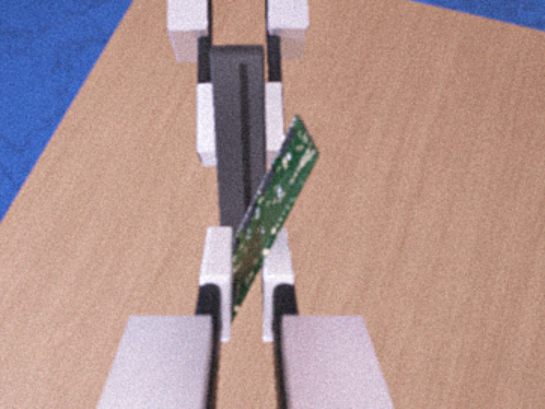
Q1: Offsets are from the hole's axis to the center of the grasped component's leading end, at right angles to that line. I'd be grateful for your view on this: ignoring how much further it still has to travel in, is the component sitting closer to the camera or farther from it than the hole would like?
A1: farther
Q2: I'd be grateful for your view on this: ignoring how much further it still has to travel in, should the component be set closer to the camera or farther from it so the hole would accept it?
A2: closer
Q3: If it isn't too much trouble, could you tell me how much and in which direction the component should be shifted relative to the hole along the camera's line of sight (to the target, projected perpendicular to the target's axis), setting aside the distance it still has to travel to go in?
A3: 8 mm toward the camera
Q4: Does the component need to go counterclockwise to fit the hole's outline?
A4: Yes
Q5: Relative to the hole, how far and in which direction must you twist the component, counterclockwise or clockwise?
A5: Twist it 26° counterclockwise.
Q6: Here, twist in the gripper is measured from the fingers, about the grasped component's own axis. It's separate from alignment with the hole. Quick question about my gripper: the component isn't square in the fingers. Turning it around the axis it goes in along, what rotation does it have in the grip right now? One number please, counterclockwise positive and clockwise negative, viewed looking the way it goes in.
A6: -25°
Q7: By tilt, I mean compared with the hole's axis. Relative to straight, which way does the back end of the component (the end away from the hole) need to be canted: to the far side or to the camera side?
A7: Far side
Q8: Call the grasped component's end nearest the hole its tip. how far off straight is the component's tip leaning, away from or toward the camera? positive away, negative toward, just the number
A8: +7°
